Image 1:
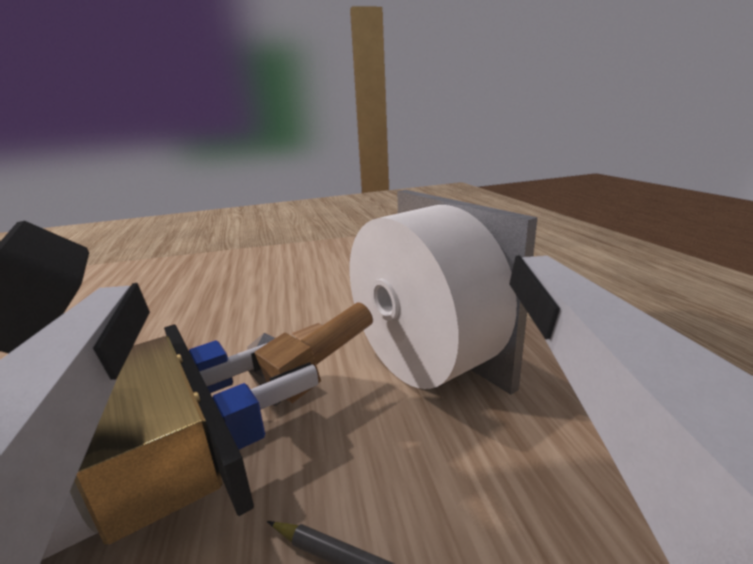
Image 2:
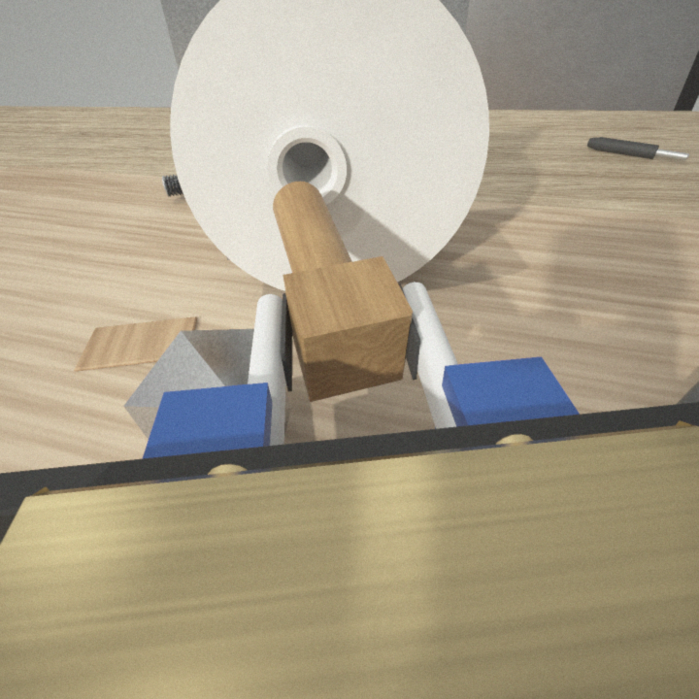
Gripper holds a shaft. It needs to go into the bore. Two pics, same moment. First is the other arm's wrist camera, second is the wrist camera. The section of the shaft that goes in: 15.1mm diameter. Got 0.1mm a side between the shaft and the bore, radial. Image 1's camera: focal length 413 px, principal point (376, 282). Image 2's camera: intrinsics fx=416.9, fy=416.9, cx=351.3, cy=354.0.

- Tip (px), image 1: (363, 313)
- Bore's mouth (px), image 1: (382, 300)
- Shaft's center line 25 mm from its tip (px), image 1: (329, 337)
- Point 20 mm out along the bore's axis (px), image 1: (352, 310)
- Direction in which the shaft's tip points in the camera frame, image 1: [0.69, -0.45, 0.56]
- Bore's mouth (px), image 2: (307, 170)
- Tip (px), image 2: (298, 205)
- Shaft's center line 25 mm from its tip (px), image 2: (317, 256)
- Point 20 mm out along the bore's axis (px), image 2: (308, 194)
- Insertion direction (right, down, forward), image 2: [-0.10, -0.66, 0.75]
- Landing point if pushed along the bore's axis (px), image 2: (298, 192)
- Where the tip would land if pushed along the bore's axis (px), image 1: (379, 308)

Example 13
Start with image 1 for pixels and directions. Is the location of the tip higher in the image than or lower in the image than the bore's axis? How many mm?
3.6 mm lower

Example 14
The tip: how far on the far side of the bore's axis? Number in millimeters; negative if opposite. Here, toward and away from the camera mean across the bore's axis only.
6.3

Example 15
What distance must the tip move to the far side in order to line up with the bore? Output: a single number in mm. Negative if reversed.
-6.3

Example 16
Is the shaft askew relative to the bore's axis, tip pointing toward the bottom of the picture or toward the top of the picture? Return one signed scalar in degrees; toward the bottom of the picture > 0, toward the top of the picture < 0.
-13

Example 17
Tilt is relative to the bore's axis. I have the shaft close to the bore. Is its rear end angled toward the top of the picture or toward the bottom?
Bottom

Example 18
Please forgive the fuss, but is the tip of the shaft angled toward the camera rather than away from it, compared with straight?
No

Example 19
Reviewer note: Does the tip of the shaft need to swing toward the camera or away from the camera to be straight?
The tip needs to swing 4° toward the camera.

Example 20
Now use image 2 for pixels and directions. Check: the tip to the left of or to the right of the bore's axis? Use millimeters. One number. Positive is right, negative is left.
-3.1

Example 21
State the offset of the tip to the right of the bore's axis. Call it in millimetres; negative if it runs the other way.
-3.1
